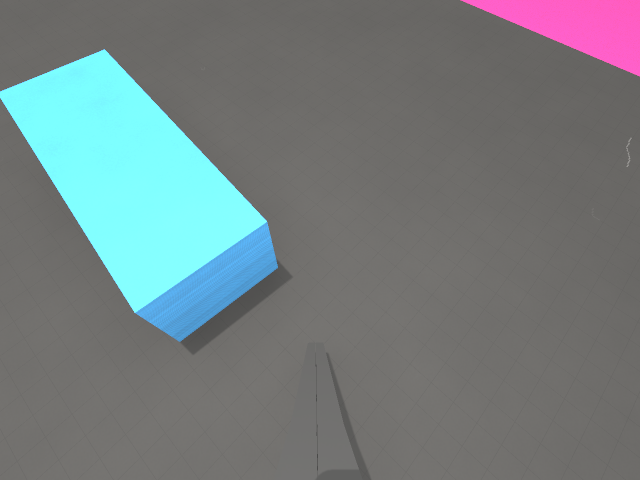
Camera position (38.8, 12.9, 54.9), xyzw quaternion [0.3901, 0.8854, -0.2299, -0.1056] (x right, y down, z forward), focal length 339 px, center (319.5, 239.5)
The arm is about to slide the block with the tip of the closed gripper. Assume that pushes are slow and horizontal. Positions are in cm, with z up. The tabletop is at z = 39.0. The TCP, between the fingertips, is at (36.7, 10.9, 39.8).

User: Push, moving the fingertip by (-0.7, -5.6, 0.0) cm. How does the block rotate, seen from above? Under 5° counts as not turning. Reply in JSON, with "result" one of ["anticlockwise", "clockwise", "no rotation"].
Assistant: {"result": "no rotation"}

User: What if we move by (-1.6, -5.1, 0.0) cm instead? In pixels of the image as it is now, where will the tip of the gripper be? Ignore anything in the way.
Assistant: (262, 256)

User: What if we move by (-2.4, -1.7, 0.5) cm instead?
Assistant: (324, 284)
